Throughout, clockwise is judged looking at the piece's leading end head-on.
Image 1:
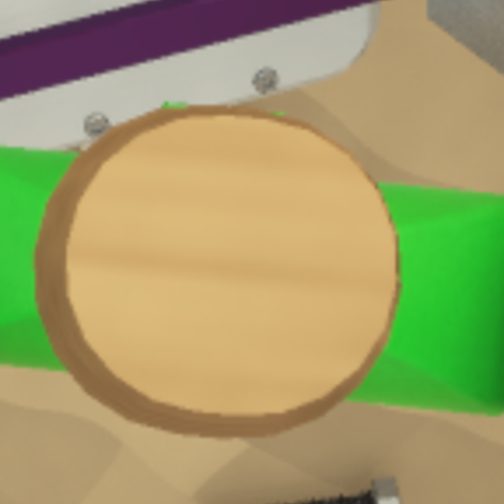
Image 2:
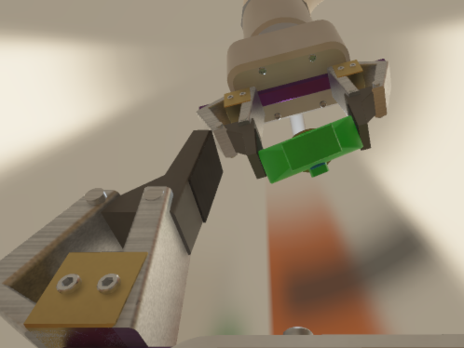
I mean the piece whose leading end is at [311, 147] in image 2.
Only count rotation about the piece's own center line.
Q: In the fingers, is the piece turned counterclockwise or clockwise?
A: counterclockwise
